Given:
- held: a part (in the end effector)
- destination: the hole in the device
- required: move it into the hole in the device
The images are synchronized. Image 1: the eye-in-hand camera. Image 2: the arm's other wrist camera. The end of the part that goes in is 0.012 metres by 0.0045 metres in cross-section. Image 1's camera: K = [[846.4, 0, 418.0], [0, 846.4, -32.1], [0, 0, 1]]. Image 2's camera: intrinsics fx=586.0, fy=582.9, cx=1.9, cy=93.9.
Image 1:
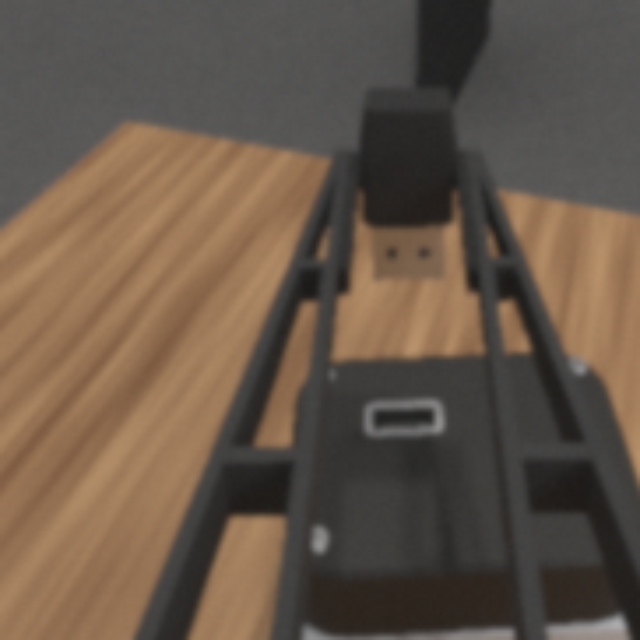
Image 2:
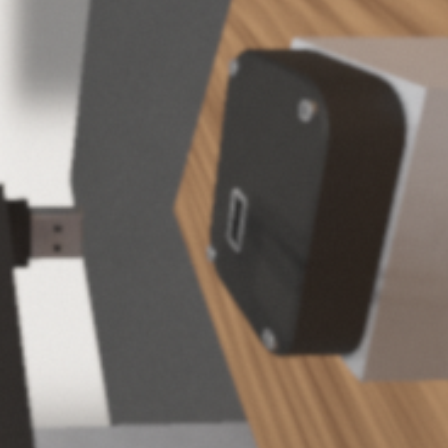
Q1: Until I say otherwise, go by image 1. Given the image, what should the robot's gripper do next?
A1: Twist the part 3 degrees anticlockwise, as seen from its back end. Move the part 4.8 mm away from the viewer. Then guide it straight in.
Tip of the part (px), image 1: [408, 272]
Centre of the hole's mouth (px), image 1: [403, 418]
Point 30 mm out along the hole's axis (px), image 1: [406, 293]
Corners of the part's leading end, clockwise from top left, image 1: [373, 263], [442, 263], [444, 281], [372, 281]
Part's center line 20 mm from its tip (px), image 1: [407, 170]
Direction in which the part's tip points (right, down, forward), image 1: [0.00, 0.94, 0.34]
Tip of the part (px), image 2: [81, 232]
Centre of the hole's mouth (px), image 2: [236, 220]
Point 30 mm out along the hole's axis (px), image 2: [114, 221]
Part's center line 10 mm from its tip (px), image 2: [38, 232]
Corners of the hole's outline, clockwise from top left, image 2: [235, 192], [243, 201], [237, 247], [229, 237]
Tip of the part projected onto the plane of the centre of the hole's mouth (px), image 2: [245, 230]
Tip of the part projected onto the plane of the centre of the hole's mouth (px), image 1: [405, 440]
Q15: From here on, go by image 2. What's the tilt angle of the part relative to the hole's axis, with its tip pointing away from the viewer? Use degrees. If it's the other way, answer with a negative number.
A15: -1
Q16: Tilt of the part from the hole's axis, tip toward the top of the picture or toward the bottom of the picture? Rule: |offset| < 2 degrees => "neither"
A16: neither
